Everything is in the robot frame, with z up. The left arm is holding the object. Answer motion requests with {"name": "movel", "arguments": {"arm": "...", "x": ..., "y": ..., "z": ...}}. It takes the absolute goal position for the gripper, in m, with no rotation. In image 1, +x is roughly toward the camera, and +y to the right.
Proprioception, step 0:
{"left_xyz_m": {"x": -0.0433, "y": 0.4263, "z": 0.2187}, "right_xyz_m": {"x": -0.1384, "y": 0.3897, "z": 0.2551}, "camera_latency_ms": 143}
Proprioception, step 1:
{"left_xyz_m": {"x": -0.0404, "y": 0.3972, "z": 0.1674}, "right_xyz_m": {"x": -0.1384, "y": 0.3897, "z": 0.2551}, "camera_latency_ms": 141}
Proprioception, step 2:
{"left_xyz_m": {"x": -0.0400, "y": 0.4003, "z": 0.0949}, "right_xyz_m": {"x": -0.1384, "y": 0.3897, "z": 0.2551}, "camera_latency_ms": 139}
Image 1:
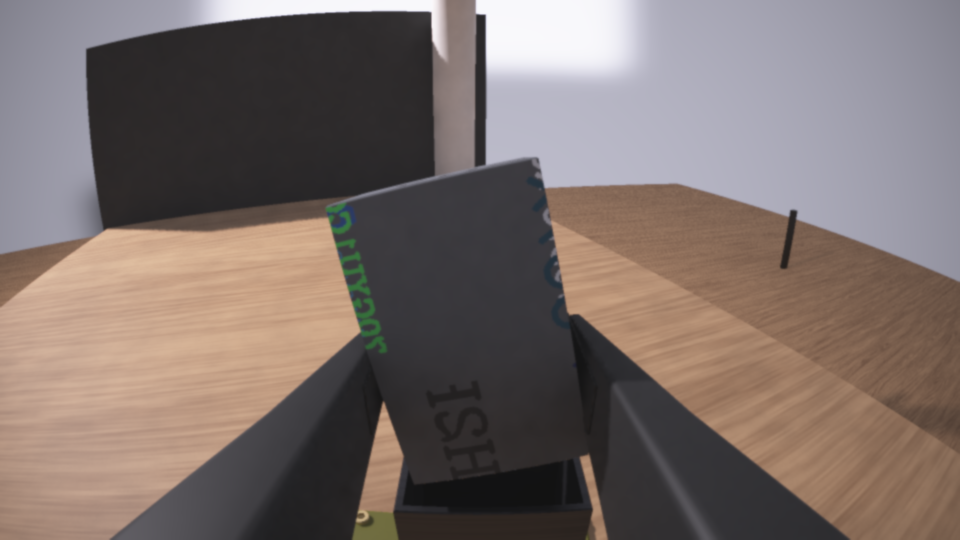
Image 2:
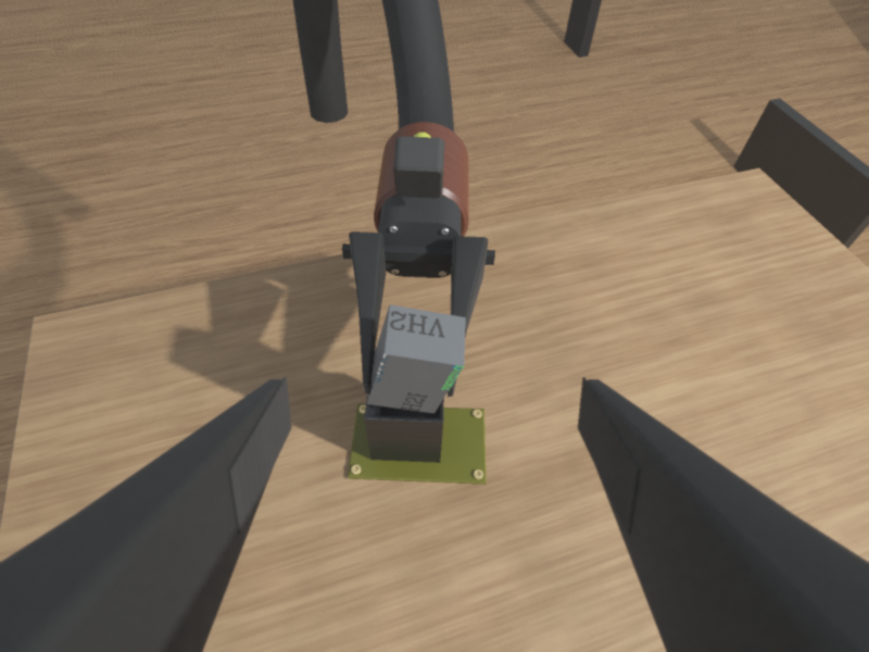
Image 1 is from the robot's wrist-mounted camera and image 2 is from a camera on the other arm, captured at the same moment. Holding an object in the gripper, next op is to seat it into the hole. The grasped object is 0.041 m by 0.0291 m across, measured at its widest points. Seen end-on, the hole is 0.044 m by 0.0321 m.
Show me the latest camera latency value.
139 ms
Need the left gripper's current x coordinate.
-0.0400
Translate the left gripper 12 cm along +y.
{"name": "movel", "arguments": {"arm": "left", "x": -0.0400, "y": 0.5203, "z": 0.0949}}
